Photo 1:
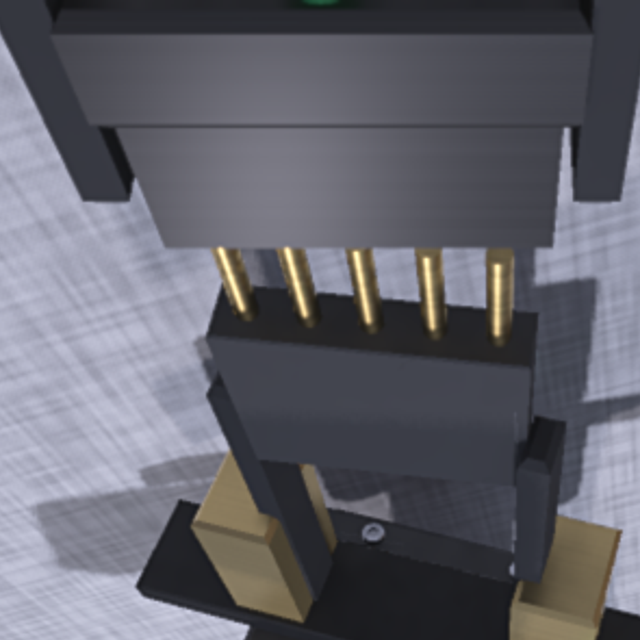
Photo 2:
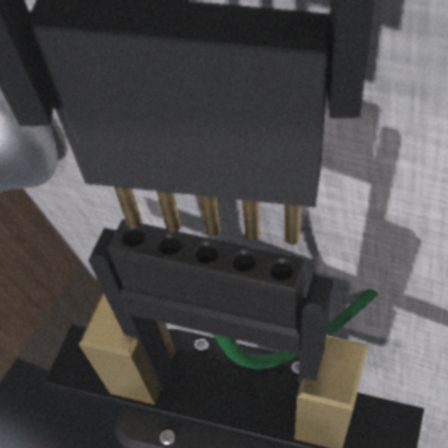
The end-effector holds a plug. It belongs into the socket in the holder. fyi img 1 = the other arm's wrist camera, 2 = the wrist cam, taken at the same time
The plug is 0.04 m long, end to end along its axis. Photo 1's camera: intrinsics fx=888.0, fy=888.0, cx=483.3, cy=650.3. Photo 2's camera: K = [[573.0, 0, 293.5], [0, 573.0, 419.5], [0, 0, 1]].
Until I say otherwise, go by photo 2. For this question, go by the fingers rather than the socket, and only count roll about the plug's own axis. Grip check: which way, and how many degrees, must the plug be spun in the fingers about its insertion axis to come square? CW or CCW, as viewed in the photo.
CCW 9°
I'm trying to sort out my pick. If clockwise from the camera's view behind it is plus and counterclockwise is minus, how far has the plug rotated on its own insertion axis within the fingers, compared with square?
9°
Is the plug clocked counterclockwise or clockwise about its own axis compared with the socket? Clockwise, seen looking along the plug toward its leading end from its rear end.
counterclockwise
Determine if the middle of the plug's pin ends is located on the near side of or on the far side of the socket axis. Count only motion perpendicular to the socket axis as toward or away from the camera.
far side
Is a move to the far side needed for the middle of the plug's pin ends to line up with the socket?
no
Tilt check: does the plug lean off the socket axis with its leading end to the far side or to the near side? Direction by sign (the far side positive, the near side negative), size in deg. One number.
-1
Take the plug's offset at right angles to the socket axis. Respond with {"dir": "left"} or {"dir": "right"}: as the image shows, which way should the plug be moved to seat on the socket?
{"dir": "left"}
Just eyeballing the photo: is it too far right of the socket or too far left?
It's too far right.
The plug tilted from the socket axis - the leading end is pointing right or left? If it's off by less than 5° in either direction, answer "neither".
neither
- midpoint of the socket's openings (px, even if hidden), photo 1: (361, 221)
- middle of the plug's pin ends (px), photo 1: (357, 240)
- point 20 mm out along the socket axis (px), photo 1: (381, 353)
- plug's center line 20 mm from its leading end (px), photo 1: (378, 361)
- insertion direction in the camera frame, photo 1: [0.00, -0.39, -0.92]
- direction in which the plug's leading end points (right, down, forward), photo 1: [-0.01, -0.37, -0.93]
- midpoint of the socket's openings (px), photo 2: (206, 252)
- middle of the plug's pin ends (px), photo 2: (212, 230)
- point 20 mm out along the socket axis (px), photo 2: (192, 177)
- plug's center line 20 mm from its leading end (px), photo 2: (199, 145)
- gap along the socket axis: 4.6 mm
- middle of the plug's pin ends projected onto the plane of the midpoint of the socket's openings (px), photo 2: (215, 245)
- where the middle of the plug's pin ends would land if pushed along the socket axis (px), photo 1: (351, 206)
